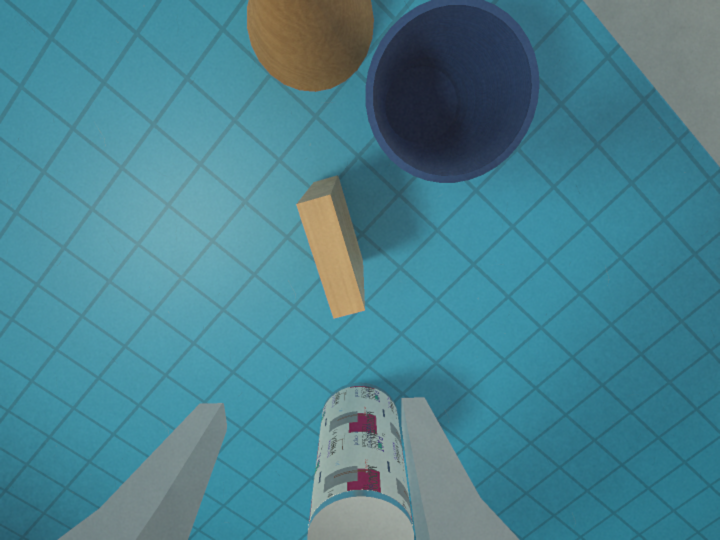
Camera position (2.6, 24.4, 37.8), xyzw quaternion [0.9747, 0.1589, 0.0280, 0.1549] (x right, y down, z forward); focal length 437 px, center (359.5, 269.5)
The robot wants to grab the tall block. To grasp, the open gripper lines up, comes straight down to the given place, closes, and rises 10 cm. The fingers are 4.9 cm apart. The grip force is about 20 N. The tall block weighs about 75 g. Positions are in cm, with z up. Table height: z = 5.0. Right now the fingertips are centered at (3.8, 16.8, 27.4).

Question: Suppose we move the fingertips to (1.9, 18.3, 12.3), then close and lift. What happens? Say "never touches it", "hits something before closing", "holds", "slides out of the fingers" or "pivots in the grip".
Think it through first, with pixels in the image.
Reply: Open fingertips: (273, 226) and (356, 224)
Their height above the table: 7.3 cm
Way in: clear.
The fingers overlap it by 2.4 cm from their tips.
Width at the pads: 2.3 cm
Once gripped, the pads press on it head-on.
Weight: about 75 g
Center of mass: (336, 238), 1.5 cm horizontally from the middle of where it's gripped
The pads can hold that.
Answer: holds
